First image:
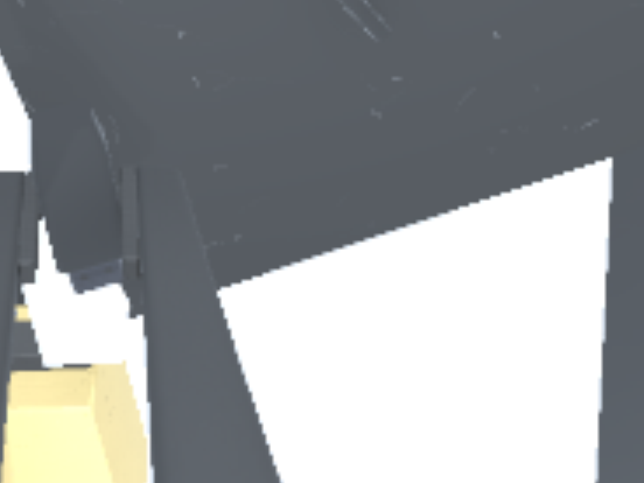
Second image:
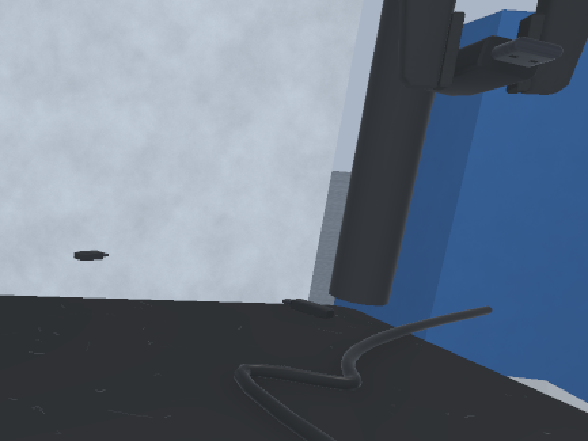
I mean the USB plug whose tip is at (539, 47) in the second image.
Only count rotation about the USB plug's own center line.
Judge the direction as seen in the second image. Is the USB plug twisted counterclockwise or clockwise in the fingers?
Clockwise
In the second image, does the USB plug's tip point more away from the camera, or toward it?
Toward
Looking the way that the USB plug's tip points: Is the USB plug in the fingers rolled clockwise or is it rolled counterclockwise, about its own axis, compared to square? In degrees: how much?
Counterclockwise, 10 degrees
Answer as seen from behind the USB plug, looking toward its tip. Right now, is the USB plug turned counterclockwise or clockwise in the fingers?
Counterclockwise
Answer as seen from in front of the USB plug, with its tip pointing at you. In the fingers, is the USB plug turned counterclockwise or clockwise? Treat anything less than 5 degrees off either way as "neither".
Clockwise
